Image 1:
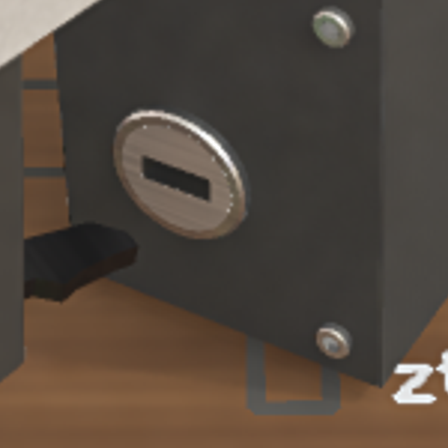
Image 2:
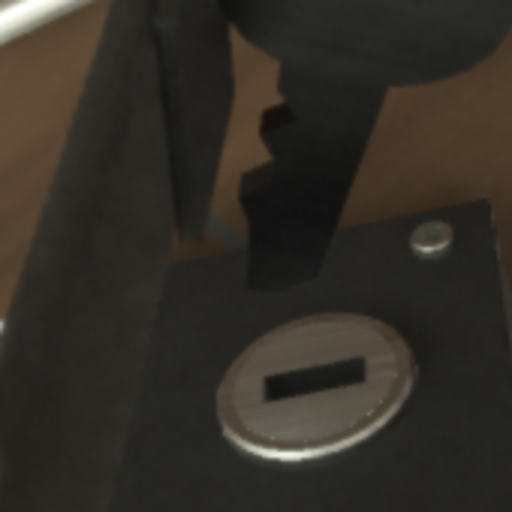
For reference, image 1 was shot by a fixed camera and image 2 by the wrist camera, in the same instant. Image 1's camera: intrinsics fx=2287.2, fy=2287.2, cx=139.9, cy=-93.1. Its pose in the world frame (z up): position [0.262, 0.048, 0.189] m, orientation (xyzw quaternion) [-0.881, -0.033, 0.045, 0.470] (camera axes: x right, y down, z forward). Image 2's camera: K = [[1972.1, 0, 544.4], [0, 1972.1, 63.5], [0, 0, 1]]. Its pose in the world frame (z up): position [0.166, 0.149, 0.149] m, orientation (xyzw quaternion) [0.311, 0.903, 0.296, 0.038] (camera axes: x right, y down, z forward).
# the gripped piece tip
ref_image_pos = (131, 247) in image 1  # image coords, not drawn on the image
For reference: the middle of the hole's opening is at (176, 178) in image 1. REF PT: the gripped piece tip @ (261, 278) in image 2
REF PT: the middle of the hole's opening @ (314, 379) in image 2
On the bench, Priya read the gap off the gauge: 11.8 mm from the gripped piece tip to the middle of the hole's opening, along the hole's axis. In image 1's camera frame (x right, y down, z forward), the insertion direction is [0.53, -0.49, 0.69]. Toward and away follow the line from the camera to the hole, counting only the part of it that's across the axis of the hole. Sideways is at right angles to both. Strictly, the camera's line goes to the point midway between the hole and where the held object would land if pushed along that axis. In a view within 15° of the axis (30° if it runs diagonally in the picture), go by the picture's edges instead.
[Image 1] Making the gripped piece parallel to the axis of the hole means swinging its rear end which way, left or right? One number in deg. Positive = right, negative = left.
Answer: +29
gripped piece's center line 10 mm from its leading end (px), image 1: (49, 269)
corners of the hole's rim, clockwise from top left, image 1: (141, 154), (209, 179), (210, 202), (142, 177)
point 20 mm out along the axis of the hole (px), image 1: (75, 288)
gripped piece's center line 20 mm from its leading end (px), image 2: (318, 115)
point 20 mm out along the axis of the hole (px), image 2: (255, 198)
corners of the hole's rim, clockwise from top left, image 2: (263, 376), (365, 355), (366, 382), (263, 403)
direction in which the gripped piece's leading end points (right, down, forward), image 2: [-0.31, 0.68, 0.67]
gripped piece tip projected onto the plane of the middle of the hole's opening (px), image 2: (296, 382)
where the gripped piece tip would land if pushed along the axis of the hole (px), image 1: (188, 184)
